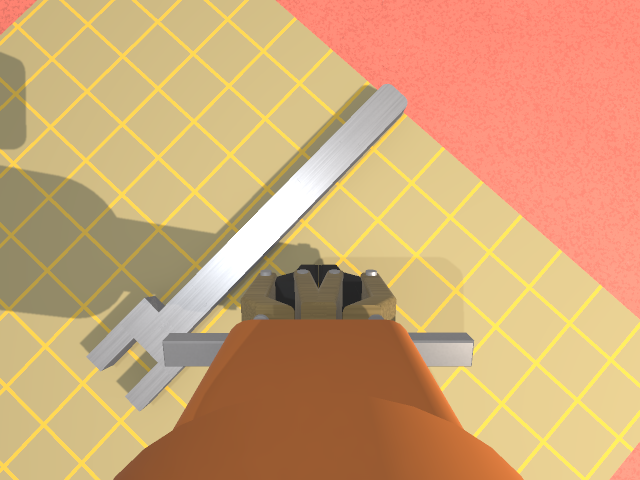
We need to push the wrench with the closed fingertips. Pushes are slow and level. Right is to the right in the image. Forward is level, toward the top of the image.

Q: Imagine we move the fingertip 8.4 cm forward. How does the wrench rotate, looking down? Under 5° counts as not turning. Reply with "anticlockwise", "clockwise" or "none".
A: anticlockwise
